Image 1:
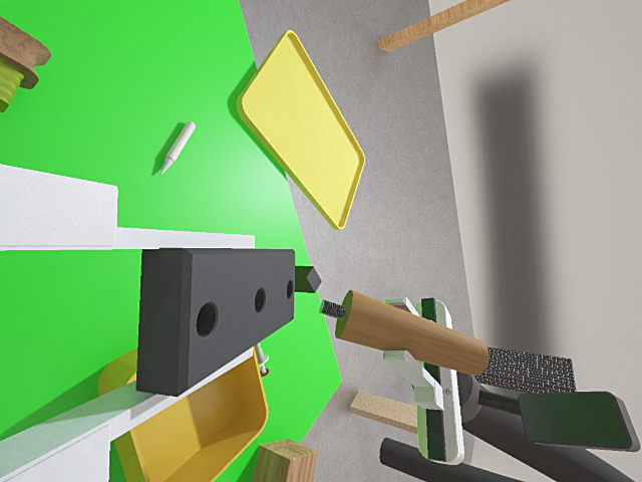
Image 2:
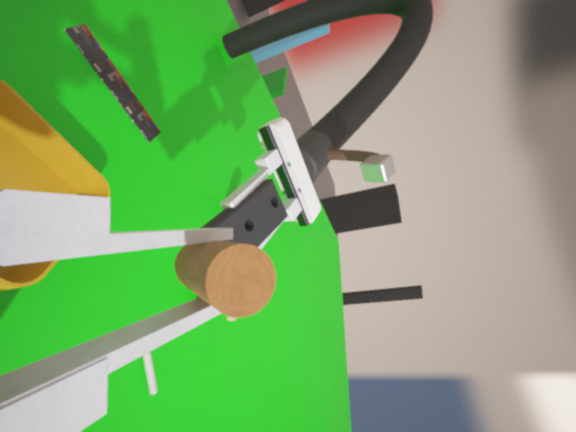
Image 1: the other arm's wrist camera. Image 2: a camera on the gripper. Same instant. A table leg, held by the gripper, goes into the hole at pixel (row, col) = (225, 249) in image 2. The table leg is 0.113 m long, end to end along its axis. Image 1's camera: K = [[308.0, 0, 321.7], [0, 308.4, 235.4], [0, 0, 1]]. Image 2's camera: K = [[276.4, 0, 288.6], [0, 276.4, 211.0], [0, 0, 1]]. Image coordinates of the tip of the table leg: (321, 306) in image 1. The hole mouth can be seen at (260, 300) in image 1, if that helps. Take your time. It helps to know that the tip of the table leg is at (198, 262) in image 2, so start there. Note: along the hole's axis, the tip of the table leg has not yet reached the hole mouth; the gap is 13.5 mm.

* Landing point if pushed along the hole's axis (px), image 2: (188, 261)
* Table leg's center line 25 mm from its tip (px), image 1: (356, 317)
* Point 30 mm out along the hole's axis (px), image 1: (323, 304)
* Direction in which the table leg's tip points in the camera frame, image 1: [-0.94, -0.33, -0.08]
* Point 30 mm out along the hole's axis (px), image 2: (274, 225)
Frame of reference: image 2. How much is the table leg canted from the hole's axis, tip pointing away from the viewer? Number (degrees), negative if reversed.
26
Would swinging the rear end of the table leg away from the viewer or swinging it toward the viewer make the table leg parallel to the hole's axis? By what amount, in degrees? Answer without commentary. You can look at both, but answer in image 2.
Away, 26°
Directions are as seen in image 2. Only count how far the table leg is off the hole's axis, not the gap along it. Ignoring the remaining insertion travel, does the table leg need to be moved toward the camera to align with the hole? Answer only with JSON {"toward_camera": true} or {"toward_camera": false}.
{"toward_camera": false}
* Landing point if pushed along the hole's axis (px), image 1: (301, 304)
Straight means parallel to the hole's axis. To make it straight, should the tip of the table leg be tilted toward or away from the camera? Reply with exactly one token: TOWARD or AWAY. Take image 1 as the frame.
AWAY
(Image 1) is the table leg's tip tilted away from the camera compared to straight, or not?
no
